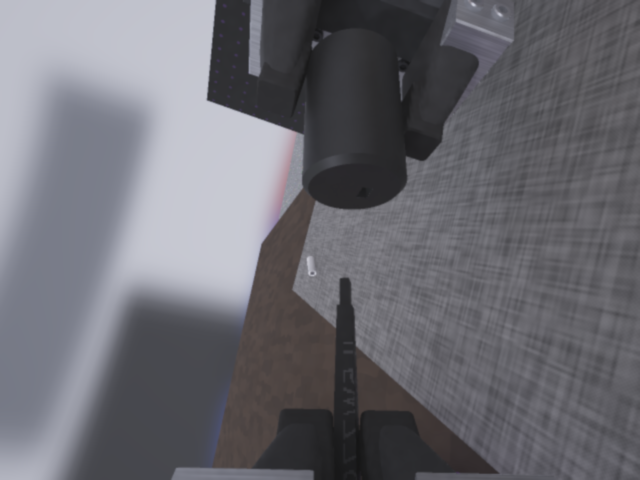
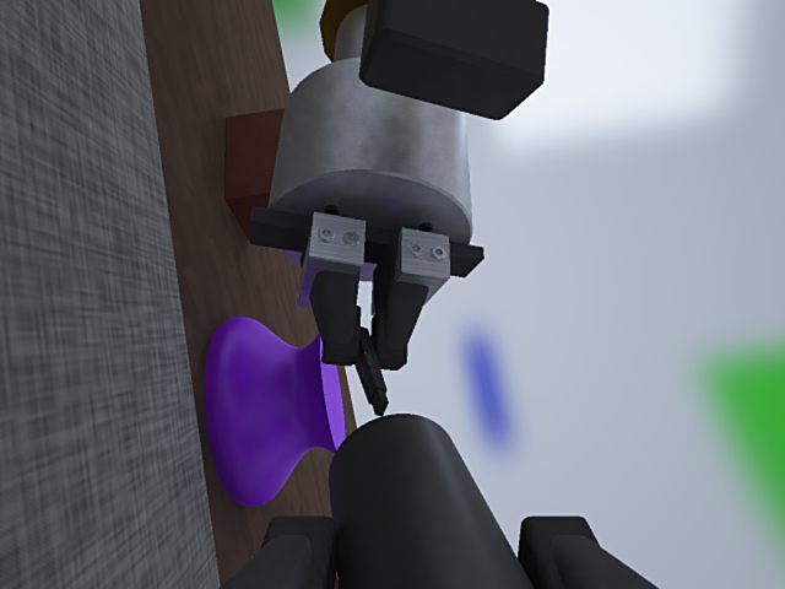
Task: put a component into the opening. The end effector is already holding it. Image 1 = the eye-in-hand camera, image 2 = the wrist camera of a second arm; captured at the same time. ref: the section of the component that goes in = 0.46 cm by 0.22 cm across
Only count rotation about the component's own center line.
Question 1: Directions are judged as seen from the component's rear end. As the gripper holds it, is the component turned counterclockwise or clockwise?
counterclockwise
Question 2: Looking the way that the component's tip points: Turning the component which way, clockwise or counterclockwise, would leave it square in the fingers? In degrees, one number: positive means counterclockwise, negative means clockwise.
-12
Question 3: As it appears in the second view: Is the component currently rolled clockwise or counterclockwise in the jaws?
clockwise
